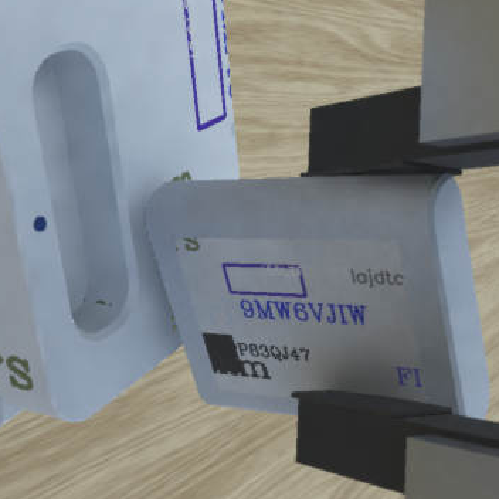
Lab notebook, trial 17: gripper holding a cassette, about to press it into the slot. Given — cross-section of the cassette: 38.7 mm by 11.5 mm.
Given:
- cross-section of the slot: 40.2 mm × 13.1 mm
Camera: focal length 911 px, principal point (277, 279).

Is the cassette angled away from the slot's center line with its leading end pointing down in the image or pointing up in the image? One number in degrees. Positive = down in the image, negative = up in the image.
6
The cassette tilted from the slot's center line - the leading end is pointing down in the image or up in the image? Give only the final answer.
Down
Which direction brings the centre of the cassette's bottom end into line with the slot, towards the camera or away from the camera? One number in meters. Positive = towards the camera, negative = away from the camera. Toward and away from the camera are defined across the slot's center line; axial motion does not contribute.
0.024
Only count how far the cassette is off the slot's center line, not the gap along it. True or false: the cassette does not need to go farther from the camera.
True
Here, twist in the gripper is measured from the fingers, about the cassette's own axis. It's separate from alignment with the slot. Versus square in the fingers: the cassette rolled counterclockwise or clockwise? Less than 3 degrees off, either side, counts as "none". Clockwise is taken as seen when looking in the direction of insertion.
Counterclockwise
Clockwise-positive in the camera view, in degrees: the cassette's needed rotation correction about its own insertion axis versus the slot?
6°
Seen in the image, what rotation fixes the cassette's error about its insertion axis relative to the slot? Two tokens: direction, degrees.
clockwise 6
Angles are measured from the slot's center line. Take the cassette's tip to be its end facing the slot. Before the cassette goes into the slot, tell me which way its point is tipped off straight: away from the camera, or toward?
Away
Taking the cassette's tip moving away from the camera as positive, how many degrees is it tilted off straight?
3°
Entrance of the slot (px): (90, 198)
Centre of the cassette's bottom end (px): (190, 296)
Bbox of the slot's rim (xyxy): [38, 50, 133, 333]
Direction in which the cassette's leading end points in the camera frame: [-0.86, -0.03, 0.52]
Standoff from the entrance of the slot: 0.003 m
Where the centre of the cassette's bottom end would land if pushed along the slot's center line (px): (176, 294)
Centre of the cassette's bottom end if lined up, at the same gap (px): (106, 200)
